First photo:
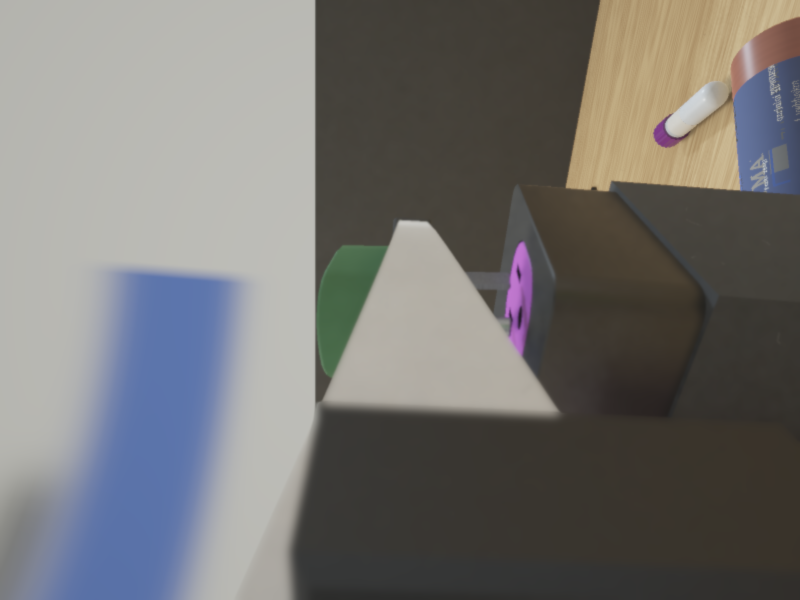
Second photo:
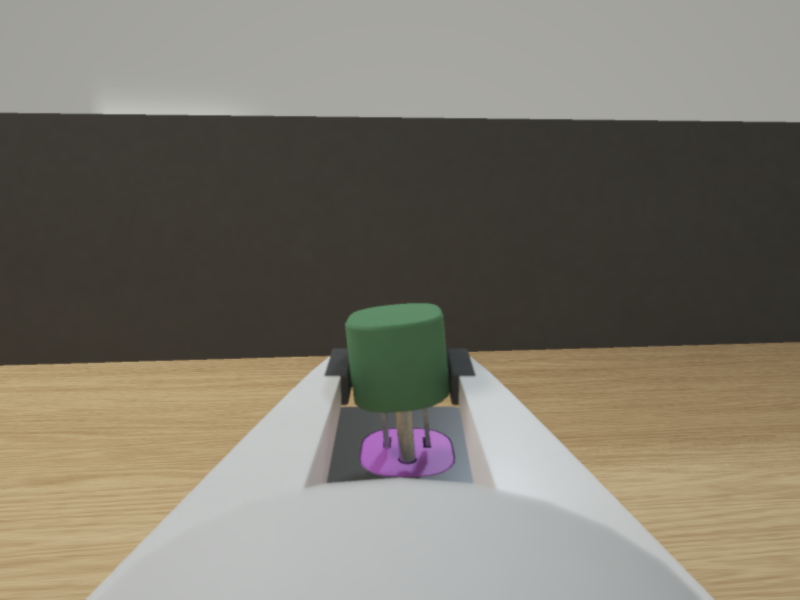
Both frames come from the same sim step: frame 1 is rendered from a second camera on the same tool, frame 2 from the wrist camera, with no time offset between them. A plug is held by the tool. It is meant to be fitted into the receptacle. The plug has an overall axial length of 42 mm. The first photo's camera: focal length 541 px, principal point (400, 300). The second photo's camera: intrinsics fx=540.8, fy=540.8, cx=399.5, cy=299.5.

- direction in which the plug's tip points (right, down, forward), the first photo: [0.99, 0.03, -0.13]
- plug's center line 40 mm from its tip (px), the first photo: (345, 309)
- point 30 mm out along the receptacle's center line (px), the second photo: (407, 358)
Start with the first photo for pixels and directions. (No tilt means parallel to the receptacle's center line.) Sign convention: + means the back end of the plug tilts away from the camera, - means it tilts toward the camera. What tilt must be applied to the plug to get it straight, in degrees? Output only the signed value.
-5.7
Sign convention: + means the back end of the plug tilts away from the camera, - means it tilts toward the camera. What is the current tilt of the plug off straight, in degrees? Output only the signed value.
+5.7
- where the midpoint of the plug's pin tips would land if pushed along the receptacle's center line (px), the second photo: (407, 458)
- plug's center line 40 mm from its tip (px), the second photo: (394, 321)
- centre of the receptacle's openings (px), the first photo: (516, 305)
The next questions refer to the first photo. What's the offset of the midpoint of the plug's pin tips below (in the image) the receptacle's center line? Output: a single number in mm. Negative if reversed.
2.4
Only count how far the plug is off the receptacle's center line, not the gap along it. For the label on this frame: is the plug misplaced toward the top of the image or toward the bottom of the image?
Bottom
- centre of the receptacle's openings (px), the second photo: (407, 450)
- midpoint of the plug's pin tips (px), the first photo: (509, 314)
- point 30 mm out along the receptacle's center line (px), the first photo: (395, 295)
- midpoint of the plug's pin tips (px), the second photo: (407, 451)
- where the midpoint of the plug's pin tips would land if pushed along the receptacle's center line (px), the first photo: (519, 315)
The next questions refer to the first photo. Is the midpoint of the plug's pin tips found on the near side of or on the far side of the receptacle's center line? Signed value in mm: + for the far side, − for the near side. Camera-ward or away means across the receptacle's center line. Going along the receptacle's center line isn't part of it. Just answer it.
-4.4
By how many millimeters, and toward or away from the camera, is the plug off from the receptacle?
4.4 mm toward the camera.
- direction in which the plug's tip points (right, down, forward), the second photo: [0.10, 0.98, 0.15]
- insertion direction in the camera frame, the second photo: [0.00, 0.98, 0.21]
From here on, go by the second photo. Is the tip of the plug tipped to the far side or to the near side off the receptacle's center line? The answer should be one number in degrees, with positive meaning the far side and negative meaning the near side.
-3.4
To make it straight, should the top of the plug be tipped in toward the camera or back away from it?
It should be tipped 3.4 degrees in toward the camera.
